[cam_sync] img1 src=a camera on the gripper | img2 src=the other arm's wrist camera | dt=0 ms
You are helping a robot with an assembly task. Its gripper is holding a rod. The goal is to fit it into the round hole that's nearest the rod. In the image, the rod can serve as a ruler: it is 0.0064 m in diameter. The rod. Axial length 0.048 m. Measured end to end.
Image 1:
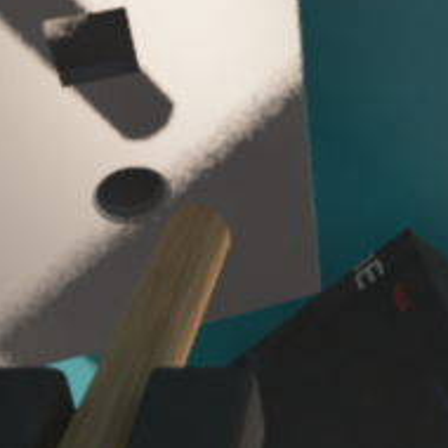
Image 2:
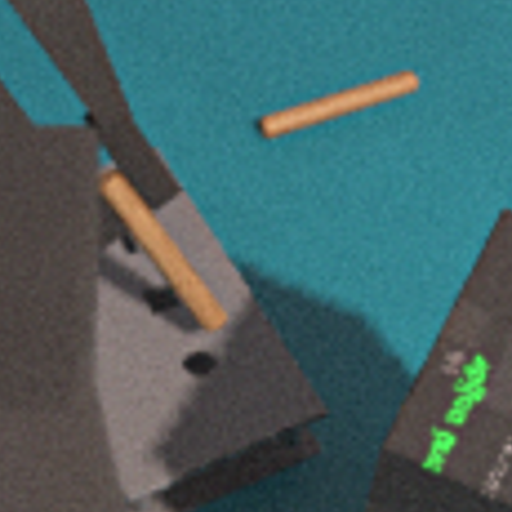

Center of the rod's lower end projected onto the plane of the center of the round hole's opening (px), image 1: (177, 169)
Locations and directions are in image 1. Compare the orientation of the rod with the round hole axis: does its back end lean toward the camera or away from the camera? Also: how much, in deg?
Toward, 27°
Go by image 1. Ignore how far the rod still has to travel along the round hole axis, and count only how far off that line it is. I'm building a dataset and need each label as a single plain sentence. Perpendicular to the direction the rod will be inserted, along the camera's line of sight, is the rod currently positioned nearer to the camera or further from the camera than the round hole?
It is positioned nearer to the camera.
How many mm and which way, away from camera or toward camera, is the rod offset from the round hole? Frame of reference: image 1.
2 mm toward the camera.
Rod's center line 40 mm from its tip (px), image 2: (125, 202)
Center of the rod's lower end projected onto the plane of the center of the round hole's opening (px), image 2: (214, 345)
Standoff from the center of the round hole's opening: 9 mm
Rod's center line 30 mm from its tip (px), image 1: (134, 383)
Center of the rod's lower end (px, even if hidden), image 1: (200, 230)
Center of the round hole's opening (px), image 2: (199, 360)
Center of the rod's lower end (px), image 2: (216, 323)
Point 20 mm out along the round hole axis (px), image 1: (180, 337)
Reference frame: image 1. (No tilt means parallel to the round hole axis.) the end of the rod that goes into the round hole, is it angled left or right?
right
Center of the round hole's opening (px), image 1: (132, 195)
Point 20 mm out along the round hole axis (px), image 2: (200, 311)
